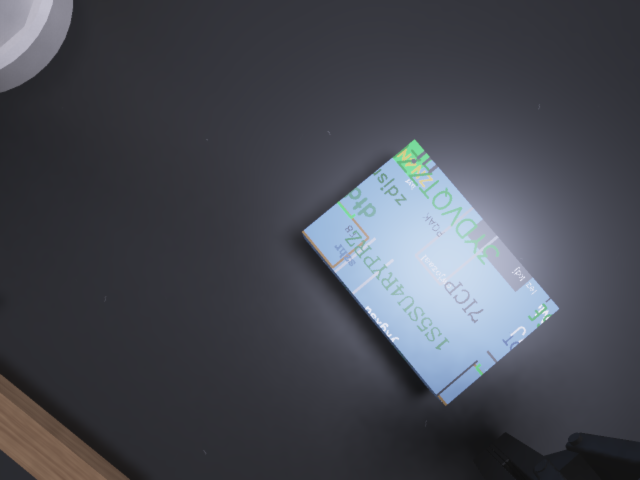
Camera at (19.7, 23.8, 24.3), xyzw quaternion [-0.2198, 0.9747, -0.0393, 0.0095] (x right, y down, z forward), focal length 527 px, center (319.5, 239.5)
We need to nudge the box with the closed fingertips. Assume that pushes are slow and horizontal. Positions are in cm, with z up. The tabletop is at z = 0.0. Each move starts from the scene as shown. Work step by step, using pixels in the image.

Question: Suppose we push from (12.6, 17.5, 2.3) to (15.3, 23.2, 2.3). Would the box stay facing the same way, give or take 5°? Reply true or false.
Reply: Center of mass: (422, 270)
Path: (537, 221) to (424, 316)
Looking along the push, its line passes 1.4 cm left of the center of mass.
Pushing on the left turns it clockwise.
Answer: false

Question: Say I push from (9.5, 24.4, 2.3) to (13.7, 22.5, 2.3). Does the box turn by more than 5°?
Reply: Center of mass: (422, 270)
Path: (540, 404) to (466, 316)
The line of the push goes through the center of mass.
That leaves almost no lever to turn it.
Answer: No

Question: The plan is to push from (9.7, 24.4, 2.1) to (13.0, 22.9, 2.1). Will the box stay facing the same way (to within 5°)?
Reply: Center of mass: (422, 270)
Path: (534, 400) to (476, 332)
The line of the push goes through the center of mass.
That leaves almost no lever to turn it.
Answer: Yes.

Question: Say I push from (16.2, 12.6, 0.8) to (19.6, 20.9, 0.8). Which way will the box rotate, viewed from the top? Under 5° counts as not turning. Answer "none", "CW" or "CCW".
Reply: Center of mass: (422, 270)
Path: (495, 92) to (352, 225)
Looking along the push, its line passes 3.5 cm right of the center of mass.
Pushing on the right turns it counterclockwise.
Answer: CCW

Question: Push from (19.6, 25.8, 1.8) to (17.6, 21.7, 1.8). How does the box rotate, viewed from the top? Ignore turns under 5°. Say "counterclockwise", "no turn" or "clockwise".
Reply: Center of mass: (422, 270)
Path: (303, 328) to (386, 258)
Looking along the push, its line passes 1.4 cm left of the center of mass.
Pushing on the left turns it clockwise.
Answer: clockwise
